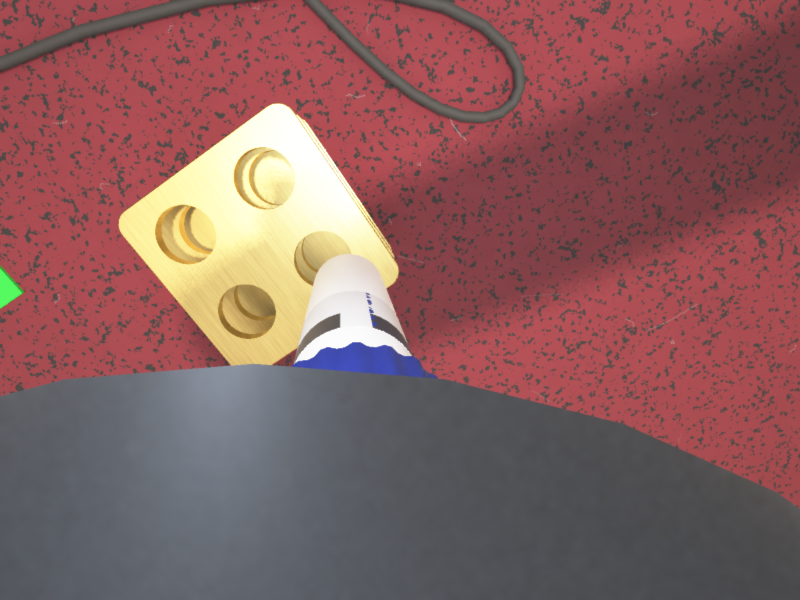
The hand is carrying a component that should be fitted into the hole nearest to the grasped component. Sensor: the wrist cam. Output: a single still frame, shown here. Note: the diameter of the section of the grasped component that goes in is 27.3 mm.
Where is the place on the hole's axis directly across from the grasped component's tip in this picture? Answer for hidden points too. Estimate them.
(314, 279)
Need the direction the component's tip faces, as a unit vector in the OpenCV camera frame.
[-0.10, -0.25, 0.96]
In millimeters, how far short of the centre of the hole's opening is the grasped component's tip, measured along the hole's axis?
Hard to tell when looking along the axis: probably 28 to 52 mm. A look from the side would settle it.
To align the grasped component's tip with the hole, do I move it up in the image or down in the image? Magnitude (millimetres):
3.3 mm up
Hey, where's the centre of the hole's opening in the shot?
(323, 259)
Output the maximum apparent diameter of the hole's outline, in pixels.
59
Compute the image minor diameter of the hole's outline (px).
56
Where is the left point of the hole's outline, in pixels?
(293, 260)
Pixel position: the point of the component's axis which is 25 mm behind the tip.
(349, 304)
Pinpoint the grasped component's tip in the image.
(348, 287)
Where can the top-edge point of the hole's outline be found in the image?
(322, 230)
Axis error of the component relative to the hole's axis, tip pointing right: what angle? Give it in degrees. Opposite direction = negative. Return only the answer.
-2
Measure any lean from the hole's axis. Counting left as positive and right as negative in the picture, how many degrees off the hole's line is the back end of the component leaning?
-2°
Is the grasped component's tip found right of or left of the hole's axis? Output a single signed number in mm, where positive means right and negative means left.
+13.4
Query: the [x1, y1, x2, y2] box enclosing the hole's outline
[293, 230, 352, 288]
